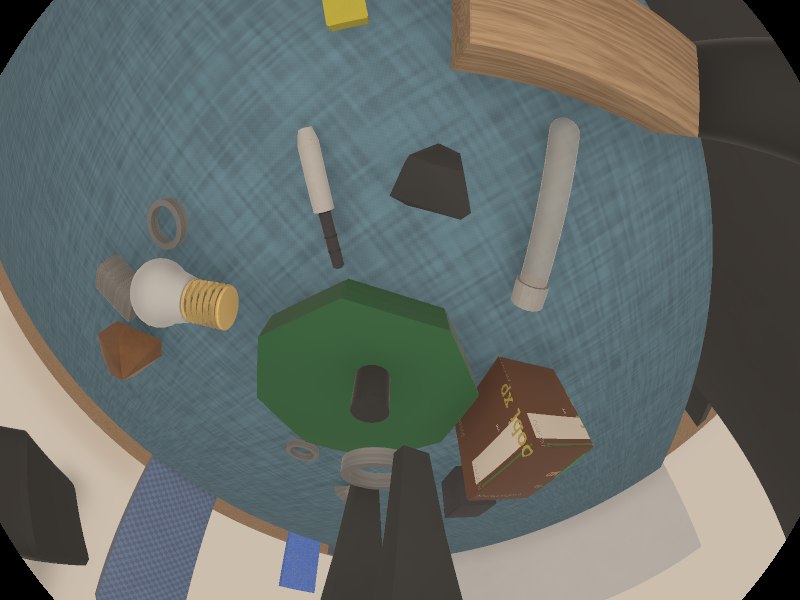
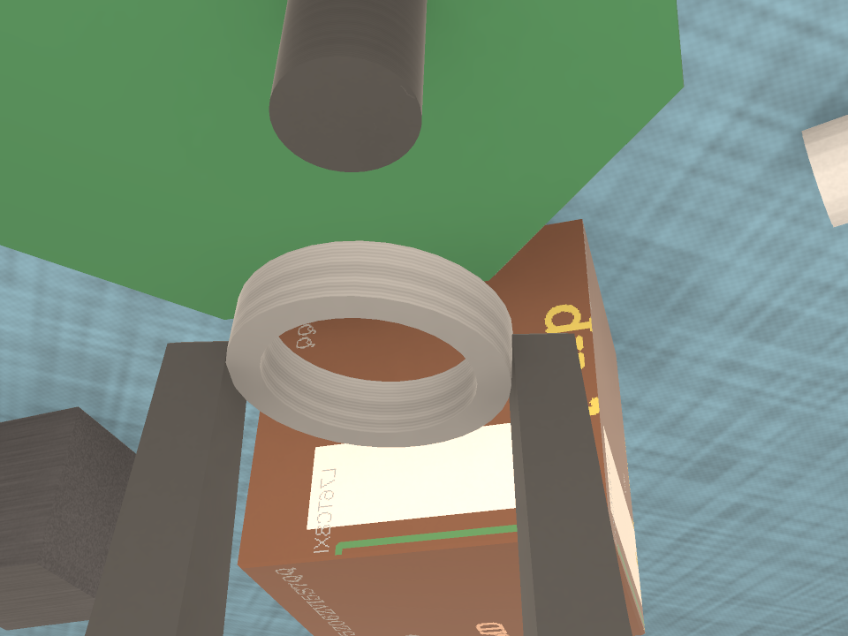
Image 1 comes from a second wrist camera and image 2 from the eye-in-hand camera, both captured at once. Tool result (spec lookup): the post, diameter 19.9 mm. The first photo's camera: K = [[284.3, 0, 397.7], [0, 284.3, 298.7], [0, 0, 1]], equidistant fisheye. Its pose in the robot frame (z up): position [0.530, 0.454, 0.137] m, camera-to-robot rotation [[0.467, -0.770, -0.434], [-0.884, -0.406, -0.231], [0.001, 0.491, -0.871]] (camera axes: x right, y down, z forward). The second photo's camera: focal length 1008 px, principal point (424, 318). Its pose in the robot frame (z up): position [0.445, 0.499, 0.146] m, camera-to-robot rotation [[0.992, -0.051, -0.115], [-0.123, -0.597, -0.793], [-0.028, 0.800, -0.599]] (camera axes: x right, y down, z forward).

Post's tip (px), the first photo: (369, 411)
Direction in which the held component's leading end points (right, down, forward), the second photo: [0.07, -0.82, 0.57]
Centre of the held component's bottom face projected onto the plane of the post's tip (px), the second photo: (388, 139)
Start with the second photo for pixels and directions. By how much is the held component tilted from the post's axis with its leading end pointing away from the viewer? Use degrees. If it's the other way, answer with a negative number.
-2
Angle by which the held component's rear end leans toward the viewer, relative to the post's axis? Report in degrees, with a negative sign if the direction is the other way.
-2
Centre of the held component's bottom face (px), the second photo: (374, 326)
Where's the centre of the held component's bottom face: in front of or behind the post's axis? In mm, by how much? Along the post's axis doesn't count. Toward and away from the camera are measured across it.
Behind, 3.0 mm
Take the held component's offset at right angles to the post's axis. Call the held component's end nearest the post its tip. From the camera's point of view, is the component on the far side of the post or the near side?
The far side
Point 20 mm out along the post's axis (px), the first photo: (366, 444)
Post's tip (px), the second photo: (345, 117)
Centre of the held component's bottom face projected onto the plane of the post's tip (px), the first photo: (381, 408)
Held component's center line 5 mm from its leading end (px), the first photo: (378, 473)
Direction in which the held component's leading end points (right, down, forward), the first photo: [0.00, -0.54, 0.84]
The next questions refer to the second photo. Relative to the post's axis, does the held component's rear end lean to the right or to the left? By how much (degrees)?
Left, 2 deg
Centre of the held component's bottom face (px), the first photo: (378, 463)
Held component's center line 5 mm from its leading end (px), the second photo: (370, 363)
